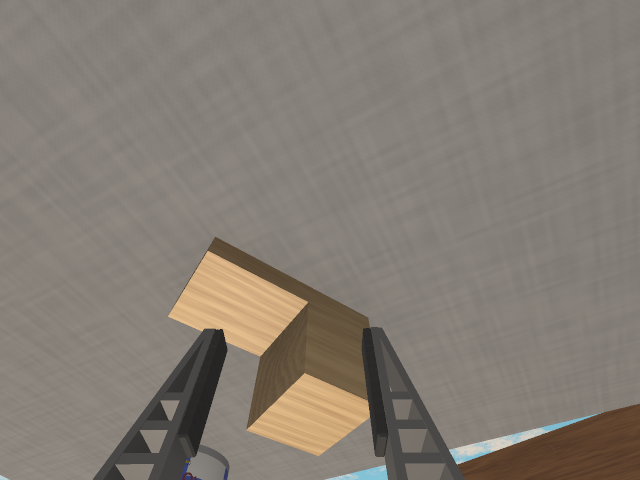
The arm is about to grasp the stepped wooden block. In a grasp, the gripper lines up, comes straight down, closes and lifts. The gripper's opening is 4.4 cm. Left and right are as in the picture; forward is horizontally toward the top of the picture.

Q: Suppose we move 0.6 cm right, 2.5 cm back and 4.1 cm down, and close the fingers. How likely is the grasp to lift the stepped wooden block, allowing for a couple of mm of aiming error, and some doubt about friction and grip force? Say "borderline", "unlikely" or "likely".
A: unlikely
